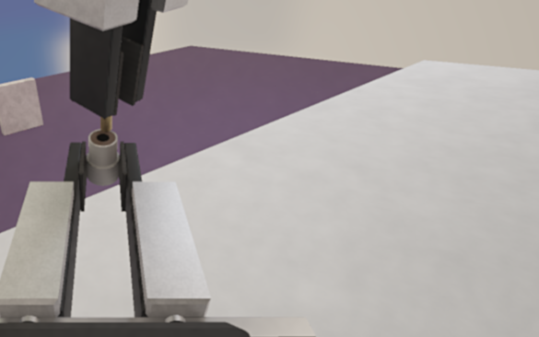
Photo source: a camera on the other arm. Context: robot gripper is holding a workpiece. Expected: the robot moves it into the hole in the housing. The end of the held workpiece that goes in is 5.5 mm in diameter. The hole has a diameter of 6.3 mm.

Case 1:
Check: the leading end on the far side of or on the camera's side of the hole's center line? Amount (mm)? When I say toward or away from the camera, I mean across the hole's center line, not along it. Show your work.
Leading end at [106, 129], hole at [103, 137]
Gap along the axis ≈ 0.4 mm
Pushed straight in, it lands at [106, 130]
Its miss has a component of 7.3 px away from the camera
Scale that way ≈ 1.28 px/mm
Offset = 7.3 / 1.28 = 5.7 mm
=> 5.7 mm to the far side

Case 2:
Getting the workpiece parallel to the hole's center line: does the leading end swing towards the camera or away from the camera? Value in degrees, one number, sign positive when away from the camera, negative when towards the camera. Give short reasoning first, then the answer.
If it were straight, the workpiece would be seen about 53° from end-on
It's seen about 53° from end-on
Its tail end leans 53 - 53 = 0°
=> 0

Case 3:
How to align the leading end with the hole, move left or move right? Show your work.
Leading end at [106, 129], hole at [103, 137]
Gap along the axis ≈ 0.4 mm
Pushed straight in, it lands at [106, 130]
Its miss has a component of 3.0 px right
Scale that way ≈ 2.1 px/mm
Offset = 3.0 / 2.1 = 1.4 mm
=> left

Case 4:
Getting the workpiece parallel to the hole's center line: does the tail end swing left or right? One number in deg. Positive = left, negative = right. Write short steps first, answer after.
Leading end at [106, 129]
10 mm back along its center line: [106, 112]
If it were straight, that would be at [106, 112]
The difference has a component of 0.0 px left
At about 2.17 px/mm, that's 0.0 / 2.17 = 0.0 mm
Its tail end leans asin(0.0 / 10) = 0° that way
=> 0
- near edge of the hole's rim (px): [102, 141]
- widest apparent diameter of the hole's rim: 13 px
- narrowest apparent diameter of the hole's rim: 8 px
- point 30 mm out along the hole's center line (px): [103, 79]
